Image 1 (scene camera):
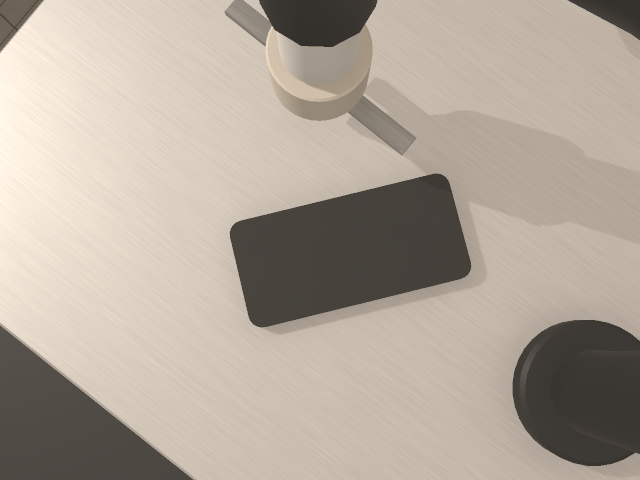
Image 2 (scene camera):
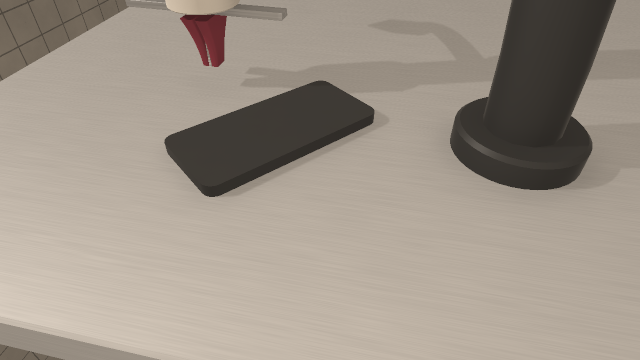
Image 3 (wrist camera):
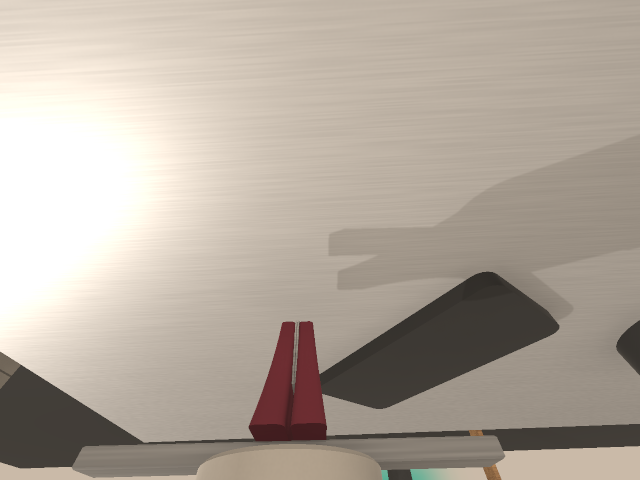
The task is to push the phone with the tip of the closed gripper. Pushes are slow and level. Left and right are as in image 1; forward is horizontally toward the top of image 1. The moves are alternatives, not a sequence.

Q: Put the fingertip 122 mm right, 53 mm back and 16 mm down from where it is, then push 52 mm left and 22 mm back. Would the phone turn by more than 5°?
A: No

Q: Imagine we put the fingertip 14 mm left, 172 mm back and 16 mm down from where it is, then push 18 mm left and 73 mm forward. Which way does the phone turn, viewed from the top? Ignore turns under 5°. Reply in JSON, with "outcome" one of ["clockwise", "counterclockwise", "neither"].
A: {"outcome": "clockwise"}

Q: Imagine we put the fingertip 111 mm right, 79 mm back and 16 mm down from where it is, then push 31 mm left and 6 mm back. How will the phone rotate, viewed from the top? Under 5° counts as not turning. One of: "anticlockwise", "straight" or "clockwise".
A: straight

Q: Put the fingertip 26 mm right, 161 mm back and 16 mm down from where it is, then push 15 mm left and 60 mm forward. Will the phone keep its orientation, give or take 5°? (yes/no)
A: no

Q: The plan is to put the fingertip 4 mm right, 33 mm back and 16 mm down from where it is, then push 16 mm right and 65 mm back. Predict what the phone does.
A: It slides along with almost no turn.

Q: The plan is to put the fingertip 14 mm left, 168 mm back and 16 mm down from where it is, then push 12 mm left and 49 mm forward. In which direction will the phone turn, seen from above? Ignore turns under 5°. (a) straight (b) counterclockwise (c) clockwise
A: c

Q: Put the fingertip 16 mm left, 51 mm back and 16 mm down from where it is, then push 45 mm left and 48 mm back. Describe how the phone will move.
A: It slides, and turns counterclockwise by about 15° (seen from above).

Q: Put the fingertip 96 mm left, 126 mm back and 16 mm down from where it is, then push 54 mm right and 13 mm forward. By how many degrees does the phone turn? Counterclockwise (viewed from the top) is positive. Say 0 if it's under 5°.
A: 0

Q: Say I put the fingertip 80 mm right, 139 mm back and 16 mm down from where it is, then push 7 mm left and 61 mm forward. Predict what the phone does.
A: It slides, and turns counterclockwise by about 30° (seen from above).

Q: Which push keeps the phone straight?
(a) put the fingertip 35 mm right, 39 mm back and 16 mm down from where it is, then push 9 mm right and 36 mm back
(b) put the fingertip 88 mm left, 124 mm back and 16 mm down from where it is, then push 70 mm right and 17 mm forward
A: (b)
